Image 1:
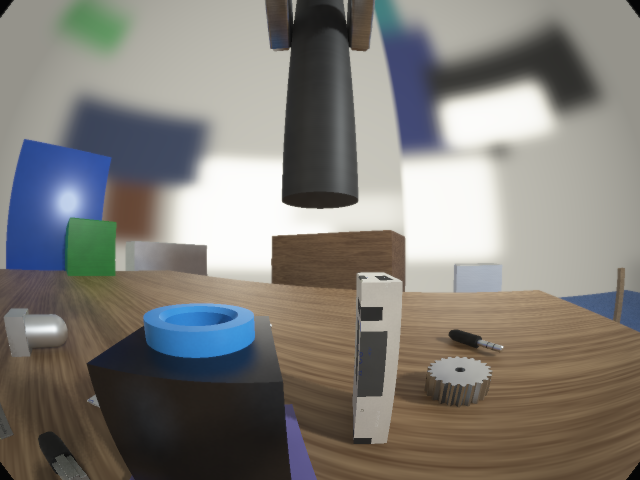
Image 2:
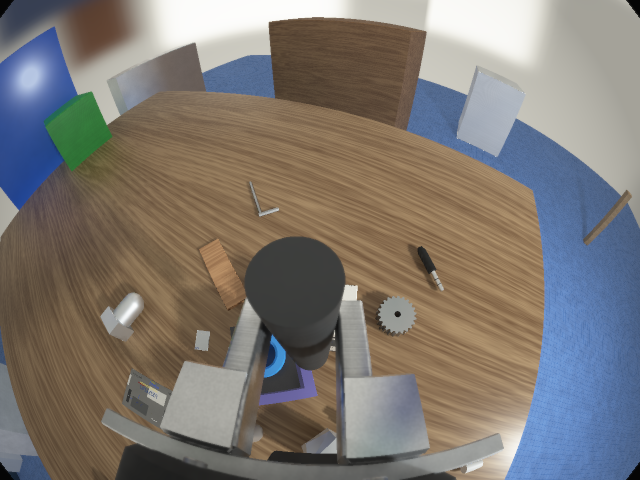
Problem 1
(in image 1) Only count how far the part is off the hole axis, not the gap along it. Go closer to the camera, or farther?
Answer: Farther.

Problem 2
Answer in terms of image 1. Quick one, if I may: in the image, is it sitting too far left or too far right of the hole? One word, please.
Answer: right

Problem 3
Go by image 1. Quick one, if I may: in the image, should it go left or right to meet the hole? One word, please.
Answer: left

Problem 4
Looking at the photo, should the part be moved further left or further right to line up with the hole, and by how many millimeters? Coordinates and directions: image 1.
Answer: Further left, 39.5 mm
